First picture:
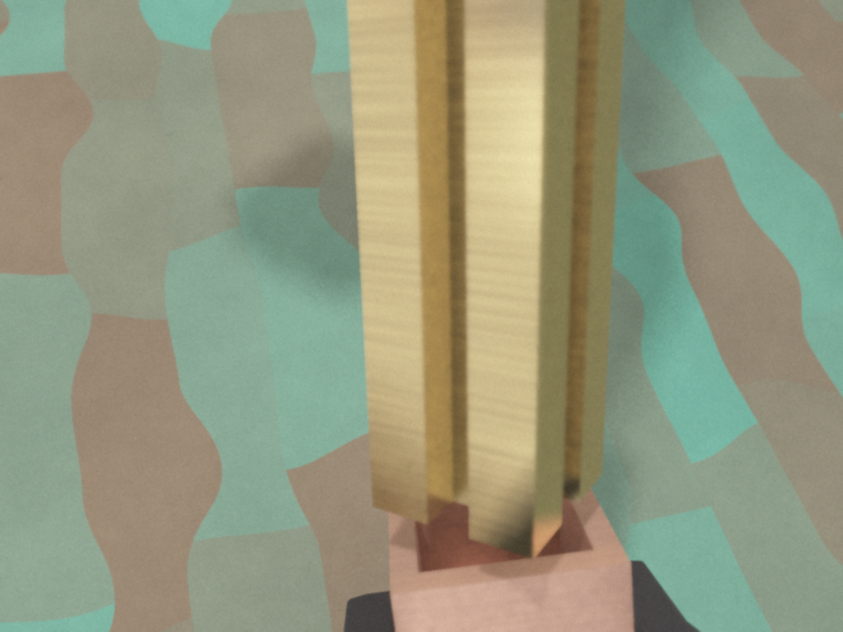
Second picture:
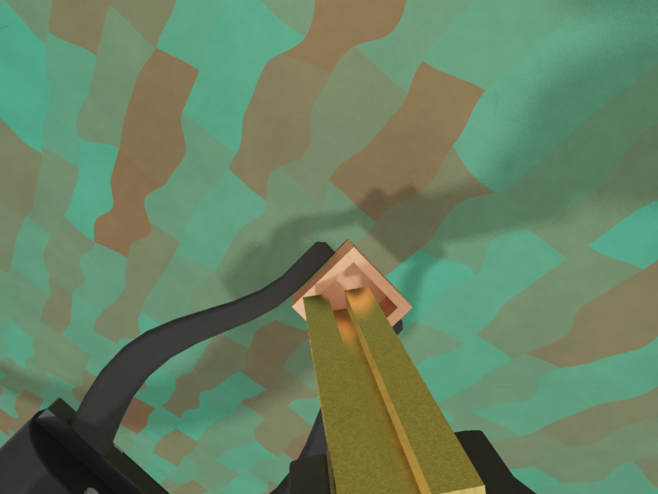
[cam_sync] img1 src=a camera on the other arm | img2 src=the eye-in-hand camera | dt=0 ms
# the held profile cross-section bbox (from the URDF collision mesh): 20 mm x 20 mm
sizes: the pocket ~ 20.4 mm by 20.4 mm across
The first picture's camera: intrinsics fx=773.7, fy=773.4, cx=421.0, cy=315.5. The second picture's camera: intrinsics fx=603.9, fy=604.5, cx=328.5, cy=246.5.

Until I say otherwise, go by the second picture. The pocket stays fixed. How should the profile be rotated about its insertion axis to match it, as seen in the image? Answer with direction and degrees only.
counterclockwise 35.6 degrees
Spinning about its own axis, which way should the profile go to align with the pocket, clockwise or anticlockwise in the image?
It should go anticlockwise.
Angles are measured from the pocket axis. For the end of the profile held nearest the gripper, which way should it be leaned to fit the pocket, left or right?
left
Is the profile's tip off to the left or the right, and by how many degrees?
The left, 2.6°
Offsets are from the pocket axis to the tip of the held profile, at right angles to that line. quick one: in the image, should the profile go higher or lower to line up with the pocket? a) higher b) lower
a
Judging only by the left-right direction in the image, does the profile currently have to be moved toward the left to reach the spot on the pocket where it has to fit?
No
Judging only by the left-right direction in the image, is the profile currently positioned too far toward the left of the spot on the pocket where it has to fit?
Yes
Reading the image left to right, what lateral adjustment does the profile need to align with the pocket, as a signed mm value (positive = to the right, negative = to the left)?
+4 mm
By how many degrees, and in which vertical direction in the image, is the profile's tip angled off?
4.4° up
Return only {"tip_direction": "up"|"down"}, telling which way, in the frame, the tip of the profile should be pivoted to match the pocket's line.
{"tip_direction": "down"}
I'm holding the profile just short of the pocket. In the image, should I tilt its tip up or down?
Down
